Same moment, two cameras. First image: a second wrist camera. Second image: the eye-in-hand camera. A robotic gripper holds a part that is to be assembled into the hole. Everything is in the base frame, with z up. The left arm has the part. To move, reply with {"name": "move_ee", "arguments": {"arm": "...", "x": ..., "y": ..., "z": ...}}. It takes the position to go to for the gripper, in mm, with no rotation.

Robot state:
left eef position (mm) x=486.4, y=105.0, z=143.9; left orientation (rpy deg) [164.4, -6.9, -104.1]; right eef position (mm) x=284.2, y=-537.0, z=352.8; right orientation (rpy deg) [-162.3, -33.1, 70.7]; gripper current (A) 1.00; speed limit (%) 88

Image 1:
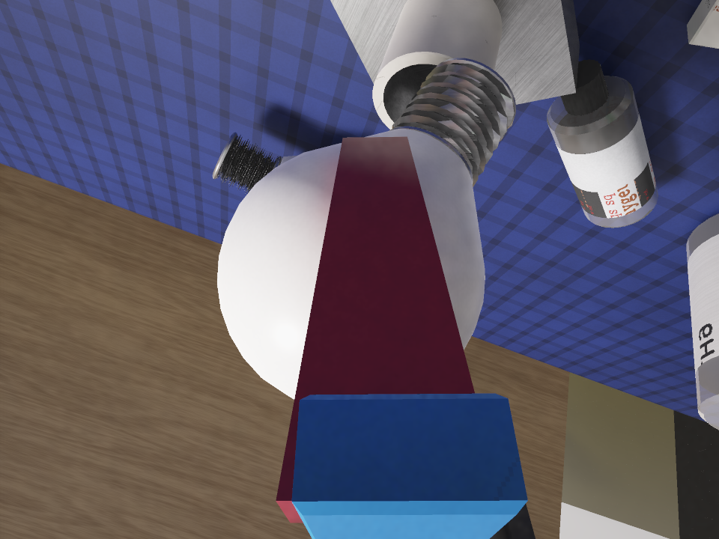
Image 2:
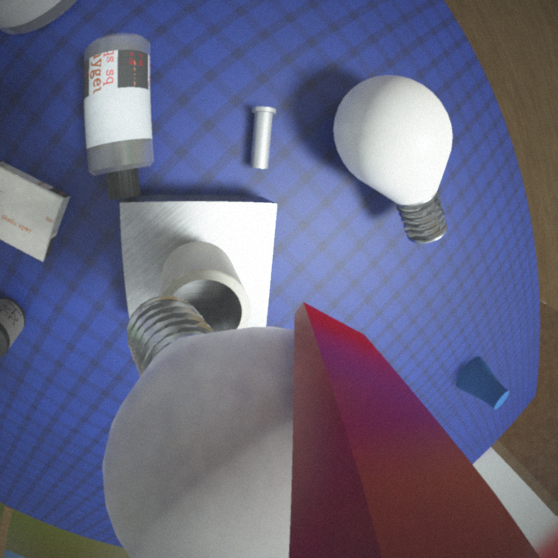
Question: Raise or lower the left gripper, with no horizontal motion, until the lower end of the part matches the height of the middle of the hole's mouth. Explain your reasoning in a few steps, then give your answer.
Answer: Now at x=486.4, y=105.0, z=143.9
Move by x=0.0, y=0.0, z=-3.9
x: 486.4 + 0.0 = 486.4
y: 105.0 + 0.0 = 105.0
z: 143.9 - 3.9 = 140.0
Answer: {"name": "move_ee", "arguments": {"arm": "left", "x": 486.4, "y": 105.0, "z": 140.0}}
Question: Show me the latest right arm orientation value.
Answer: [-162.3, -33.1, 70.7]
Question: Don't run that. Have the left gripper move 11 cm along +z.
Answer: {"name": "move_ee", "arguments": {"arm": "left", "x": 486.4, "y": 105.0, "z": 253.9}}
